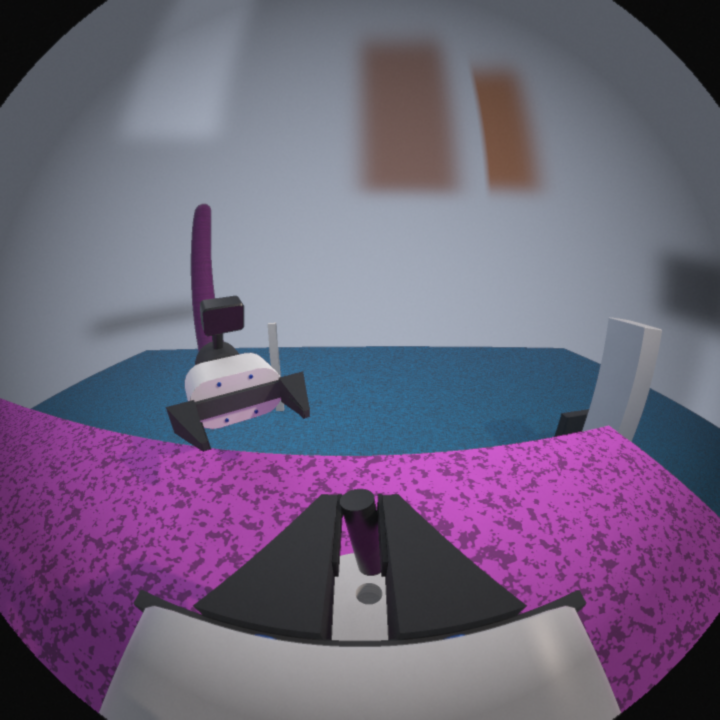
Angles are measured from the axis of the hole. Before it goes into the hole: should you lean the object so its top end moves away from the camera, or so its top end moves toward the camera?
toward
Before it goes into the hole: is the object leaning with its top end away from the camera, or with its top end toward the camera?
away
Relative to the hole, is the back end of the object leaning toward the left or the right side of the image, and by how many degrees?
Toward the left side, 9 degrees
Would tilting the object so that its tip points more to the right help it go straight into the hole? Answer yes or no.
no
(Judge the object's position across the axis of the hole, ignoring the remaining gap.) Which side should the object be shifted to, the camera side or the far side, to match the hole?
The far side, 1.7 mm.
